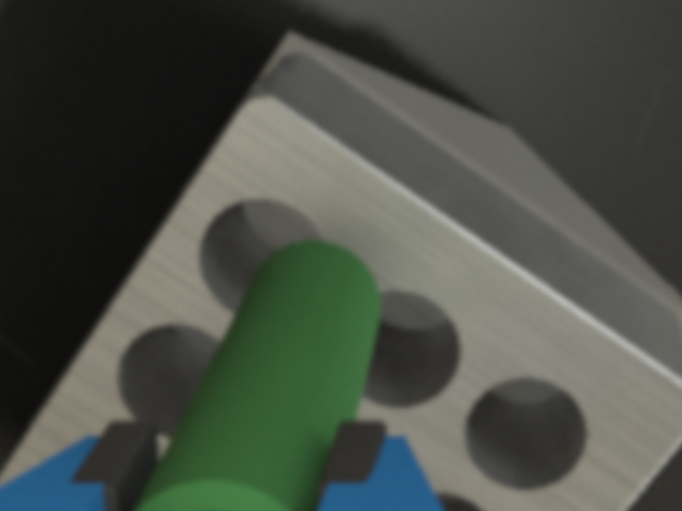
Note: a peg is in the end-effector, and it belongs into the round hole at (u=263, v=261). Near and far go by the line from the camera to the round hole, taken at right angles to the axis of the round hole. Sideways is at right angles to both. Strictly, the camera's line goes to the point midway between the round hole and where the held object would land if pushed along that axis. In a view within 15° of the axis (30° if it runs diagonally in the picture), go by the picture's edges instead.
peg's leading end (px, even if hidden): (316, 298)
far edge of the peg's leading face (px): (295, 342)
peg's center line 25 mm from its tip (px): (296, 355)
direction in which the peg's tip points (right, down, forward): [-0.03, -0.36, 0.93]
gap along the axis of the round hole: 7.0 mm
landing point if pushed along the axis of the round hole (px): (322, 284)
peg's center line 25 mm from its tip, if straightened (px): (292, 356)
